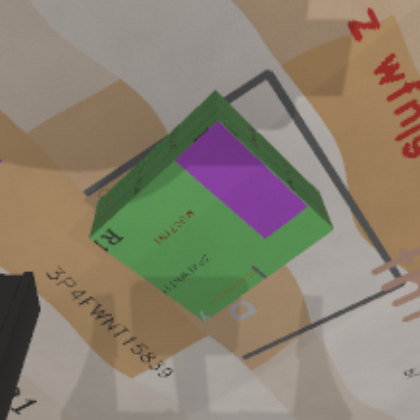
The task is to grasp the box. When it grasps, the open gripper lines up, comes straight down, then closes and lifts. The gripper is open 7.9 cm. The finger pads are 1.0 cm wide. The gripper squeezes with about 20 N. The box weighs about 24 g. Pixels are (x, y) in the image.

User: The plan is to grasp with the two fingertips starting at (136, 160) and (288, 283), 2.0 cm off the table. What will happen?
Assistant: It's held firmly, and lifts cleanly.
